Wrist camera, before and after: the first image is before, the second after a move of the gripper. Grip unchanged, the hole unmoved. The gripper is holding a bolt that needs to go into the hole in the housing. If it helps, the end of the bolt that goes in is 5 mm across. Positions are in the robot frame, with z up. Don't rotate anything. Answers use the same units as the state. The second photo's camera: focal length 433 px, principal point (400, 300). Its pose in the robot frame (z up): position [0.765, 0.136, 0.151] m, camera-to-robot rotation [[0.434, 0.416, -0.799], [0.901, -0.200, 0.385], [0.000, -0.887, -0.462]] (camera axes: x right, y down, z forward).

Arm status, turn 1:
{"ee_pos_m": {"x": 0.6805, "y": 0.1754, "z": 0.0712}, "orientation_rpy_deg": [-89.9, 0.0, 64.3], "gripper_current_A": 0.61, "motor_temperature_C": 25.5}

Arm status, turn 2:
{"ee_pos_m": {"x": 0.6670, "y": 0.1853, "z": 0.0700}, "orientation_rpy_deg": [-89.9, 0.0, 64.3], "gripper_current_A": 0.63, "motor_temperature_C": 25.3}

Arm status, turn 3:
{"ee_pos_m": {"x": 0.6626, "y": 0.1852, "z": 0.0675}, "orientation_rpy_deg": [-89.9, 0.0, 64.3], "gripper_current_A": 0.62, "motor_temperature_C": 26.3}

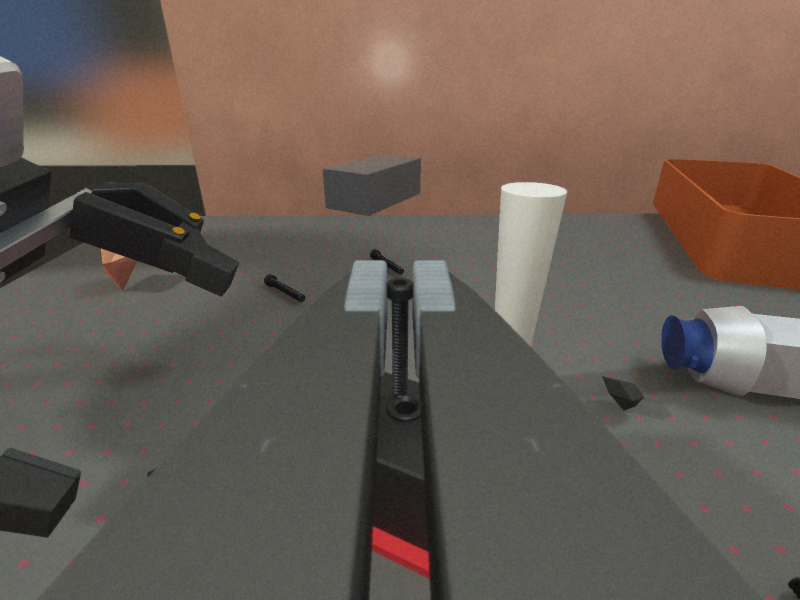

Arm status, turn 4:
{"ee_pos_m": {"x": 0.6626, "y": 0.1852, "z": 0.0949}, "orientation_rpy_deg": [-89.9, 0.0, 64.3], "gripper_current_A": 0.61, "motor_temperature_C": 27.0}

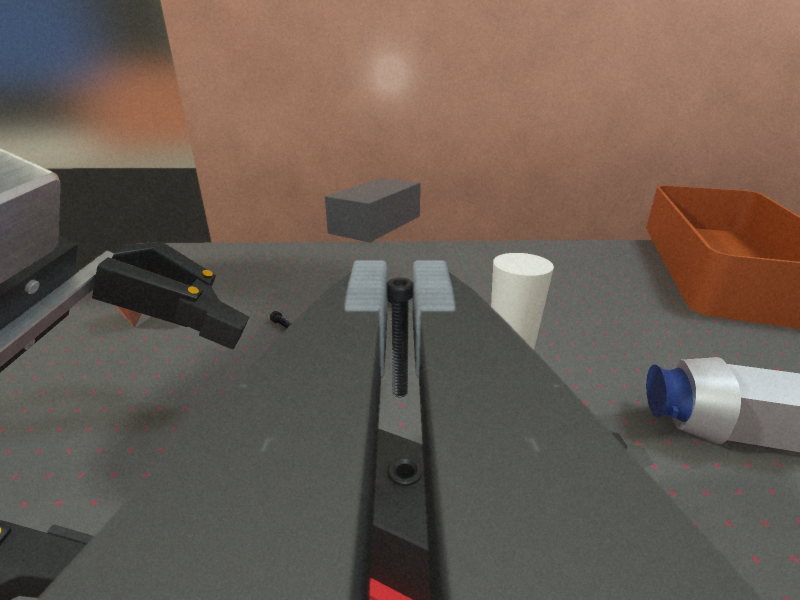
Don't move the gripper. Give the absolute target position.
{"x": 0.6626, "y": 0.1852, "z": 0.0949}
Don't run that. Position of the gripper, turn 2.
{"x": 0.6670, "y": 0.1853, "z": 0.0700}
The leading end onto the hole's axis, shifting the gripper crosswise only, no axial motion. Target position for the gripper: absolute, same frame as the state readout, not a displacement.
{"x": 0.6683, "y": 0.1843, "z": 0.0949}
